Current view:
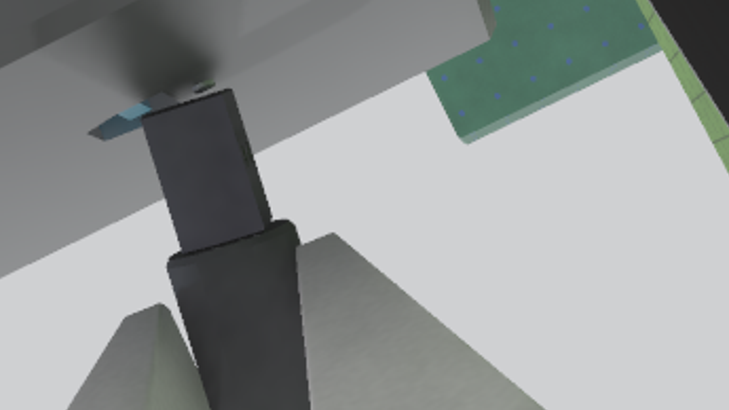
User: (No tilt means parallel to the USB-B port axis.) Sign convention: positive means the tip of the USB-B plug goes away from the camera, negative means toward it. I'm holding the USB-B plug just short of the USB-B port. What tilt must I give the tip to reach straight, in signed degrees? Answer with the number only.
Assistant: 14

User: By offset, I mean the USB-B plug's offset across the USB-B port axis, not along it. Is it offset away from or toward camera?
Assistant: Toward

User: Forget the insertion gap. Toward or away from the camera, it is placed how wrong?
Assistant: Too much toward the camera

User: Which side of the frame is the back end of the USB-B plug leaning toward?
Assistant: Left

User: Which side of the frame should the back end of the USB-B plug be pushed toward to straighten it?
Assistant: Right

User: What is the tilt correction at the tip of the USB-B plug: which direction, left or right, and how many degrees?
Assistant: Left, 6°

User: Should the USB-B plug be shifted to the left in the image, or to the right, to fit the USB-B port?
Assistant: It should be shifted to the left.

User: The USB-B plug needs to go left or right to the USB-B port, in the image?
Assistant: Left
